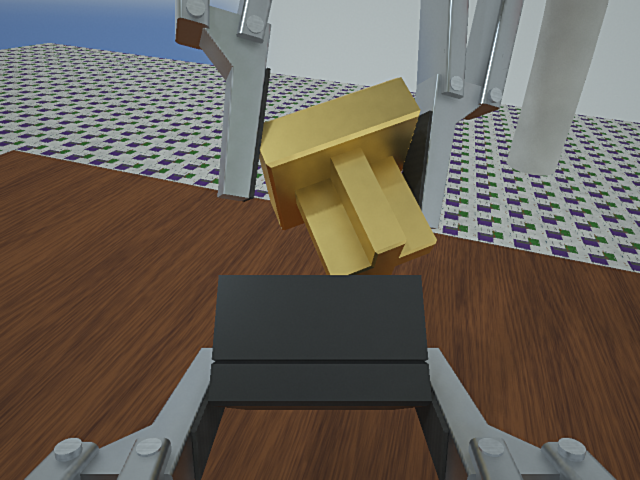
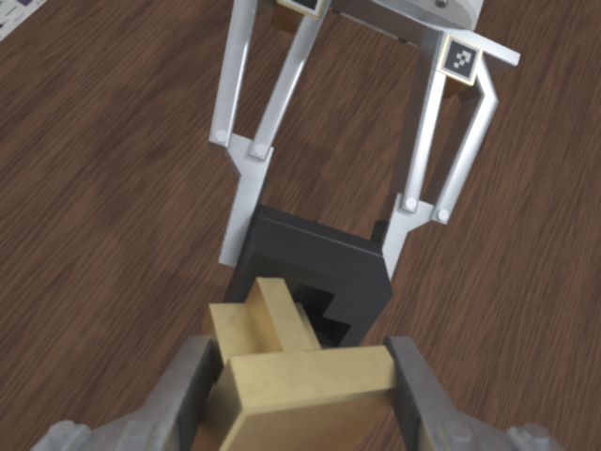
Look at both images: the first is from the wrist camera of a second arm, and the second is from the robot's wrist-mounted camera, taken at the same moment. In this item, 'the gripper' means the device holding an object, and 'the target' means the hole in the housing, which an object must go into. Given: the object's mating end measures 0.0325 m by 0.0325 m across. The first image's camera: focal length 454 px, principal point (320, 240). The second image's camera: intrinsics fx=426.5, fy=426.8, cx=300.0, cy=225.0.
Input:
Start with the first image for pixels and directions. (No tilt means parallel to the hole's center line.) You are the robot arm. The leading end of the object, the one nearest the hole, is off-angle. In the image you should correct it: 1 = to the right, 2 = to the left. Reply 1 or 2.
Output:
2

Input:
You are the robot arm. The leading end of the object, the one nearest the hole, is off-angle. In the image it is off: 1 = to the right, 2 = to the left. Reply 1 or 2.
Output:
1

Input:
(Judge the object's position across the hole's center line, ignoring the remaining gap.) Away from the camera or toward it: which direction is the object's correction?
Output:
Away from the camera.

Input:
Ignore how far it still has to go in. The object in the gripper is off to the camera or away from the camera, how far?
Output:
To the camera, 6.6 mm.

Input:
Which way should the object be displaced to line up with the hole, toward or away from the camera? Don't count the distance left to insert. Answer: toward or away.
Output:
away

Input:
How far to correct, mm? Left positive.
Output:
19.6 mm

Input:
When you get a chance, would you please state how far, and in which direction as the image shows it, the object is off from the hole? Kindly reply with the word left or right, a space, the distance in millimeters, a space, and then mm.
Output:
right 19.6 mm

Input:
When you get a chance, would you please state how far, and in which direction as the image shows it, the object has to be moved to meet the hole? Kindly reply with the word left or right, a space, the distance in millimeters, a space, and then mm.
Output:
left 19.6 mm
